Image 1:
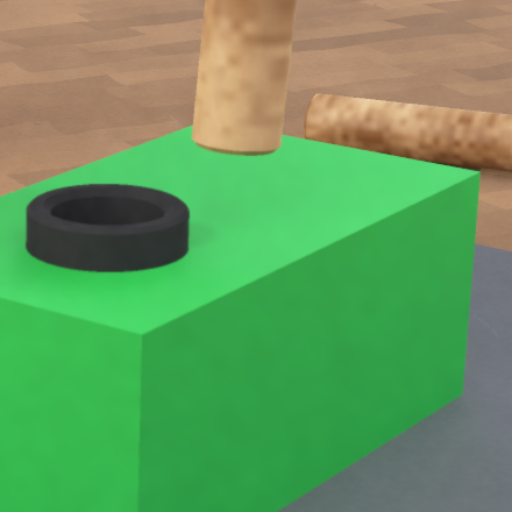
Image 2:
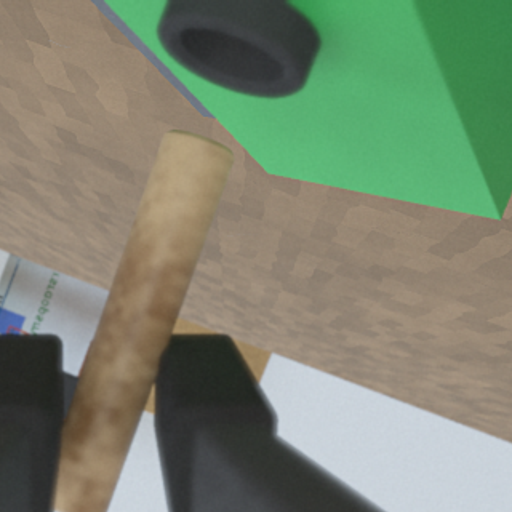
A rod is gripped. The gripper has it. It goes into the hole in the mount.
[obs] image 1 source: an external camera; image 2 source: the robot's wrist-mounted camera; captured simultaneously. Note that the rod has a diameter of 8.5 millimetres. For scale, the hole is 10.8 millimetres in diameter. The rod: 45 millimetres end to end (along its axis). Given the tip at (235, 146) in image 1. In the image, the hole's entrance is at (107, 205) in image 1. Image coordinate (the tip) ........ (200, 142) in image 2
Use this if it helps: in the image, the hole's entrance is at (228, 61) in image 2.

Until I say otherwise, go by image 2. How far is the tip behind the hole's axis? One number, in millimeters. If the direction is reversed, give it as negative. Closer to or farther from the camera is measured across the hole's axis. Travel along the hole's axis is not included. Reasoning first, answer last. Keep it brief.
Image 2: tip at (200, 142), hole at (228, 61)
Image 1: tip at (235, 146), hole at (107, 205)
Let g be the gap along the axis, d the offset away from image 2's camera, and s the offset to the right in image 2
s ≈ 0.3 mm
In image 2 it looks 8.8 mm out along the axis: 0.94 g + 0.35 d = 8.8
In image 1 it looks 12.1 mm across the axis (right is positive): 0.94 d - 0.35 s = 12.1
Solving: g = 4.5 mm, d = 13.0 mm
So: 13.0

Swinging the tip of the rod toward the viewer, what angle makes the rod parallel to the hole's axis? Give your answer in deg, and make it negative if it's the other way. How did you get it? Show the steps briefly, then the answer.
If it were straight, the rod would be seen about 75° from end-on
It's seen about 79° from end-on
Its rear end leans 79 - 75 = 4° away from the viewer, so its tip points toward the viewer
So: -4
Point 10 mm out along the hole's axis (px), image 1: (109, 102)
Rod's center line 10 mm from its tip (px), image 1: (246, 43)
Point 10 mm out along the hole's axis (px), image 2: (190, 159)
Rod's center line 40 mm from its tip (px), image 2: (85, 468)
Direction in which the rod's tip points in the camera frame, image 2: [0.33, -0.93, -0.14]
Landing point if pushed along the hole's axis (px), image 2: (215, 104)
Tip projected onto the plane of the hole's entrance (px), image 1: (233, 192)
